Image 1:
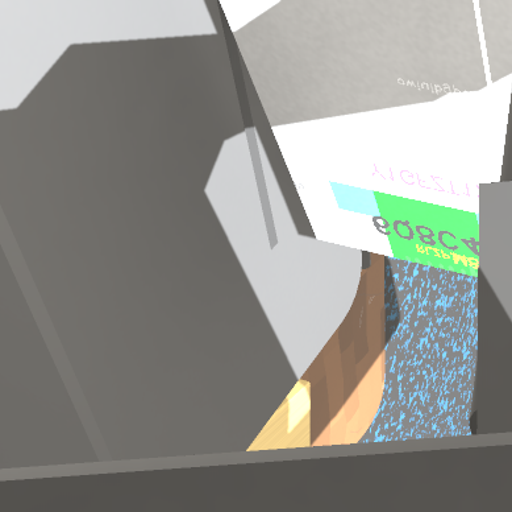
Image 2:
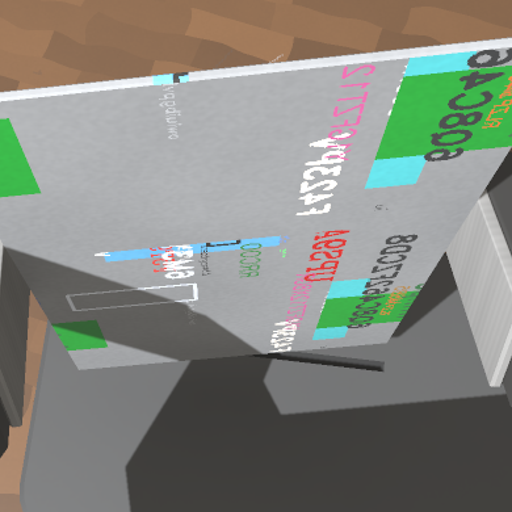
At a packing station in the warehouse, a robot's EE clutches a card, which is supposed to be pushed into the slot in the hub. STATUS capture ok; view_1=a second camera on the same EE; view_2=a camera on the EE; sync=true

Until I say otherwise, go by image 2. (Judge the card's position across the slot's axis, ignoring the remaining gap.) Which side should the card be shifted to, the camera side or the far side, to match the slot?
The far side, 2.2 mm.
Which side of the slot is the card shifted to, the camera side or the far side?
The camera side, 2.2 mm.
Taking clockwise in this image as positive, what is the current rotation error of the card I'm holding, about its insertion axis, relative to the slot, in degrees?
-12°
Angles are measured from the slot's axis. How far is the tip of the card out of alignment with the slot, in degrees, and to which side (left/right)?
2 degrees, right
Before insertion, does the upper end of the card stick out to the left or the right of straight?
left
